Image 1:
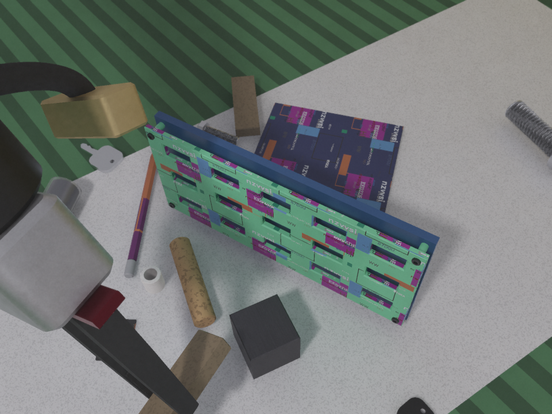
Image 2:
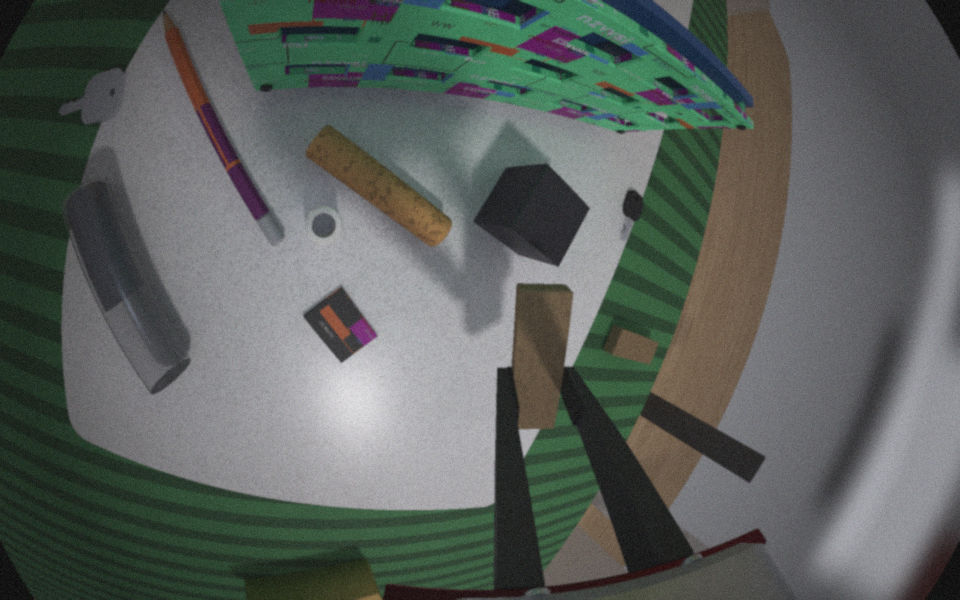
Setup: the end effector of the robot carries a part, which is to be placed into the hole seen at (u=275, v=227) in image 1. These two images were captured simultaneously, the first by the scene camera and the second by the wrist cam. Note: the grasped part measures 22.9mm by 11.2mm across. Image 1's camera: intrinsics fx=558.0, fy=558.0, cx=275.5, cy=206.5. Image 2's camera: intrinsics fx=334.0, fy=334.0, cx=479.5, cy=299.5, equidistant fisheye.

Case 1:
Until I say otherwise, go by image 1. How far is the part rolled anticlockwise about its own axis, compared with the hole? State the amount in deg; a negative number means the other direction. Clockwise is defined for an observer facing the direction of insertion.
27.8
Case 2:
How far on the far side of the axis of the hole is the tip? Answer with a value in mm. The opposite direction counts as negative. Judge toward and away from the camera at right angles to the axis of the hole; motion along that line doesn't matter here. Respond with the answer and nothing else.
4.7
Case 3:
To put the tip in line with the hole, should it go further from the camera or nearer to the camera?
Nearer
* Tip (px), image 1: (215, 338)
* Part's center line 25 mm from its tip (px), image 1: (192, 371)
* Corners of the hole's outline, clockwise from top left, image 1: (261, 215), (290, 229), (290, 239), (262, 225)
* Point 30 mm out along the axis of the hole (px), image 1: (252, 259)
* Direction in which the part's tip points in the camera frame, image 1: [0.52, -0.71, 0.47]
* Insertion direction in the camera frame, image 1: [0.52, -0.70, 0.48]
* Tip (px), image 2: (544, 286)
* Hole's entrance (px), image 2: (548, 72)
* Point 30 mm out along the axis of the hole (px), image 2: (547, 145)
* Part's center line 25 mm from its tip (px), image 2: (539, 340)
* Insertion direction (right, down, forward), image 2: [0.02, -0.95, -0.30]
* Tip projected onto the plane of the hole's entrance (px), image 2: (550, 81)
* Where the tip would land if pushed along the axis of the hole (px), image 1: (285, 237)
